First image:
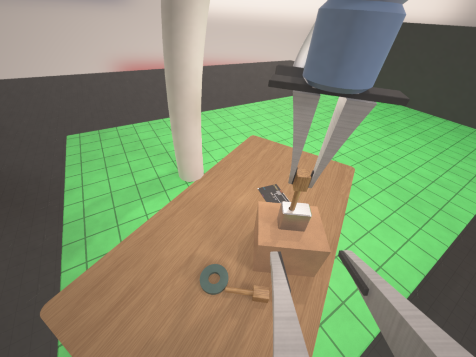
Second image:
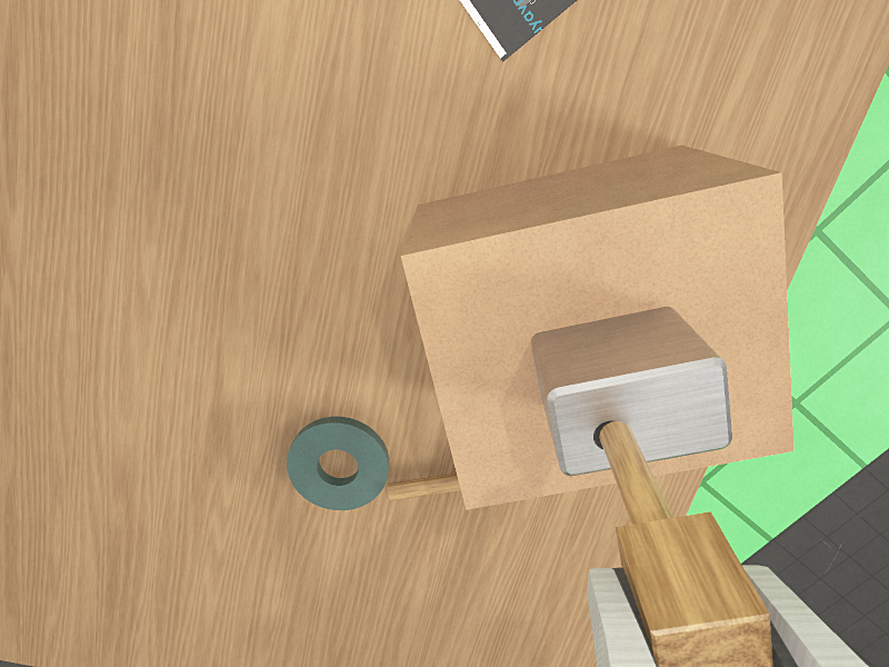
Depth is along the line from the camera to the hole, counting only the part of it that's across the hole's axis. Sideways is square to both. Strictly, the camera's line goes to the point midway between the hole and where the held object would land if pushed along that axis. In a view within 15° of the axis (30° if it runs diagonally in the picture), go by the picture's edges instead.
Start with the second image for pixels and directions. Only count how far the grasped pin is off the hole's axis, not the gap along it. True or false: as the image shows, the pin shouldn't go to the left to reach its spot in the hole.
False
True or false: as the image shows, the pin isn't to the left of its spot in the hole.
True
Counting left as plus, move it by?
1 mm
